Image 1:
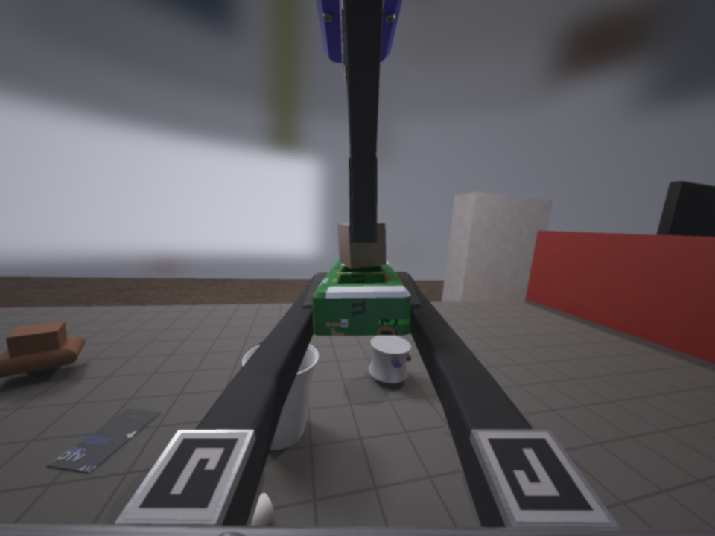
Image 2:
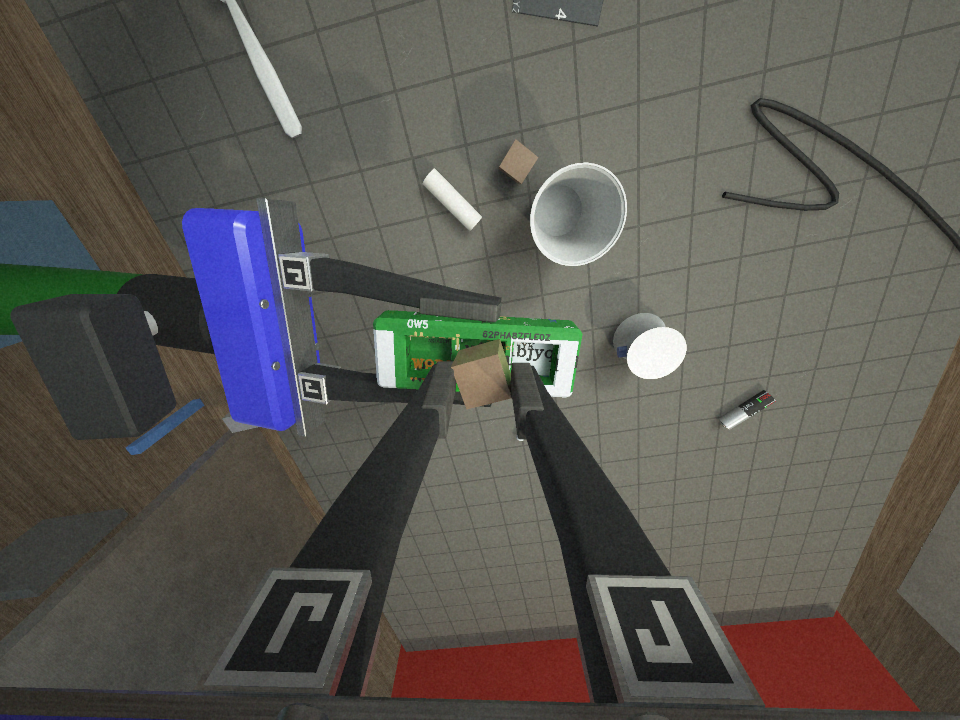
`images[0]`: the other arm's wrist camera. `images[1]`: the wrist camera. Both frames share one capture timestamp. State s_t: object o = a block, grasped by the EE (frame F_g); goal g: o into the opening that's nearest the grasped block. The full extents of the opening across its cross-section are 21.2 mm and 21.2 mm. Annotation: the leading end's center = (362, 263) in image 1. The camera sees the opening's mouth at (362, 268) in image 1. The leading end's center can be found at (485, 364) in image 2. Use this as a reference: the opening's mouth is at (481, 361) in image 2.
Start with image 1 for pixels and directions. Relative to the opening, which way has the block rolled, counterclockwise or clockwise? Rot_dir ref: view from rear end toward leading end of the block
Counterclockwise

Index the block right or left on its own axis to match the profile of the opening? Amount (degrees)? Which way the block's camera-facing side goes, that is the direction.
Left, 21°

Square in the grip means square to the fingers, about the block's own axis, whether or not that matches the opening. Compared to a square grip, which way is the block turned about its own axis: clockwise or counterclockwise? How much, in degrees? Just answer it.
Counterclockwise, 18°

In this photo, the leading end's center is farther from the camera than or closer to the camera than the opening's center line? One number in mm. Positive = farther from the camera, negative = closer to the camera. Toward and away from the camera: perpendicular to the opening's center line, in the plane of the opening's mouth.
2

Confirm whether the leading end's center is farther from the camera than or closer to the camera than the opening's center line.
Farther

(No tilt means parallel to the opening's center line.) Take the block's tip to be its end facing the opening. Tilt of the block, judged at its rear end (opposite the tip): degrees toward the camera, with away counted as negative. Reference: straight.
4°

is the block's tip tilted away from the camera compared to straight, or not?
yes
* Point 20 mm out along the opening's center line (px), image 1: (361, 231)
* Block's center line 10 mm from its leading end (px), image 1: (361, 245)
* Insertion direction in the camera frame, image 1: [0.02, 0.99, 0.17]
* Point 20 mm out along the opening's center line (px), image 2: (480, 379)
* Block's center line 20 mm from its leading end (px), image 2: (482, 381)
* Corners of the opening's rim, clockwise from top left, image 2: (459, 339), (505, 342), (501, 383), (458, 380)
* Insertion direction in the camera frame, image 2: [0.02, -0.38, 0.93]
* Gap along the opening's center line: 3 mm
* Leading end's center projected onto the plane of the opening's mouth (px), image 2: (485, 362)
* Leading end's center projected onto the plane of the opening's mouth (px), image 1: (362, 267)

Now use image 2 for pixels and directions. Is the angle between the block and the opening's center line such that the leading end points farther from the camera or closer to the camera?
Farther

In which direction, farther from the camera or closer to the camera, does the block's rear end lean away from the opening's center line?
Closer
